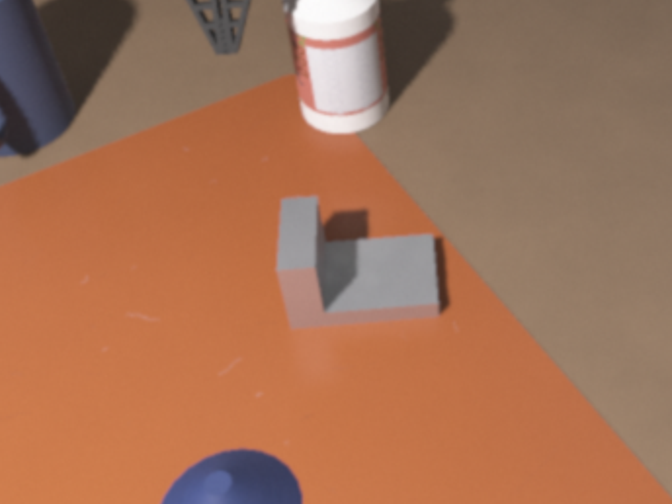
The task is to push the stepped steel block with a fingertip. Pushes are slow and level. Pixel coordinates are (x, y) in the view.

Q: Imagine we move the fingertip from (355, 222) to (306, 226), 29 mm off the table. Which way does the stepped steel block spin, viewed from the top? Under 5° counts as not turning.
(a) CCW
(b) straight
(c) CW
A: a

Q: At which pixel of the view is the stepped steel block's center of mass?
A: (337, 269)

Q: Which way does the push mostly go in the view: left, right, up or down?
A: left
